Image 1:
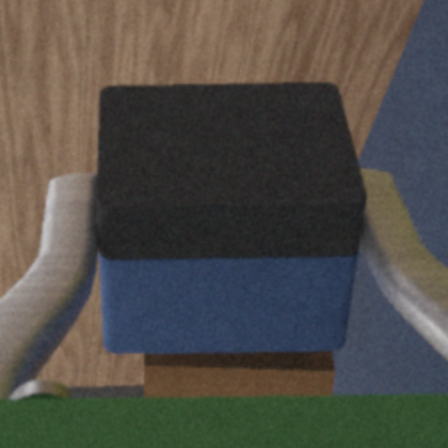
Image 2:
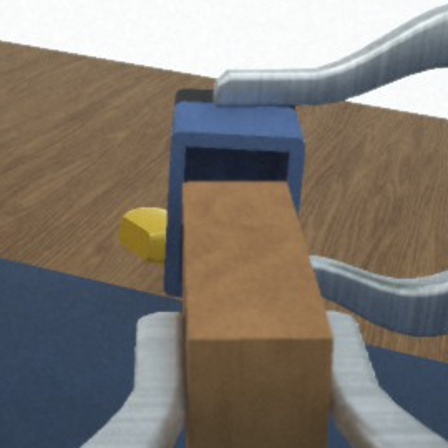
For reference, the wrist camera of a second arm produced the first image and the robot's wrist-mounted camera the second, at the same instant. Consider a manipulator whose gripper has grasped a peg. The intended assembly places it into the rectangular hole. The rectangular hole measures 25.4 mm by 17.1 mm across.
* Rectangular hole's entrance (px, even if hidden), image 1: (218, 283)
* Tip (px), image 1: (236, 319)
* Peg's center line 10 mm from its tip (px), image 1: (234, 368)
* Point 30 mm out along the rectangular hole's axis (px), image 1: (212, 421)
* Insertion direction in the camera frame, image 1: [-0.02, -0.82, -0.57]
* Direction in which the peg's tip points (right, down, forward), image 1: [-0.02, -0.84, -0.54]
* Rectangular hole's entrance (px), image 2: (232, 219)
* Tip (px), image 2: (232, 252)
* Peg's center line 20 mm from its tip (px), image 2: (241, 312)
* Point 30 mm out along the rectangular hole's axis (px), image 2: (237, 305)
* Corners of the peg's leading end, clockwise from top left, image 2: (182, 182), (286, 181), (281, 318), (182, 319)
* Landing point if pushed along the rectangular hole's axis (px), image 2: (231, 234)
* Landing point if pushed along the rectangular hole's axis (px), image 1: (239, 284)
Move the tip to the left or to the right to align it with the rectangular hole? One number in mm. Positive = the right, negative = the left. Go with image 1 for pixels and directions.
-3
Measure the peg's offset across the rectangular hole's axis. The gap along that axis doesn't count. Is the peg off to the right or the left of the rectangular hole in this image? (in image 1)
The right
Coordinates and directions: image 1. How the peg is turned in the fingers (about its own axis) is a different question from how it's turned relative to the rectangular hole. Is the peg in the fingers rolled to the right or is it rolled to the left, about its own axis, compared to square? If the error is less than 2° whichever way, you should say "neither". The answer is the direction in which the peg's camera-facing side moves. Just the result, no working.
neither
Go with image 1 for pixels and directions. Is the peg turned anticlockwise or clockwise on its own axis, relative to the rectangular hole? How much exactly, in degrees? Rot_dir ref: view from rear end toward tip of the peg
3° anticlockwise
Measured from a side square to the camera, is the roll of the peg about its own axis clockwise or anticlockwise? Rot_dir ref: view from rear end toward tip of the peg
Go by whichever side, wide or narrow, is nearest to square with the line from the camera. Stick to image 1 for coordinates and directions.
Clockwise
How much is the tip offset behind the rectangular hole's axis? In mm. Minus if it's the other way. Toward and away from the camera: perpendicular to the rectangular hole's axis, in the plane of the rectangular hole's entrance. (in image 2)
3
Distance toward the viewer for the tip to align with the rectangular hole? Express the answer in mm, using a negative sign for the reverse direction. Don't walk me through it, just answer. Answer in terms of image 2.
3
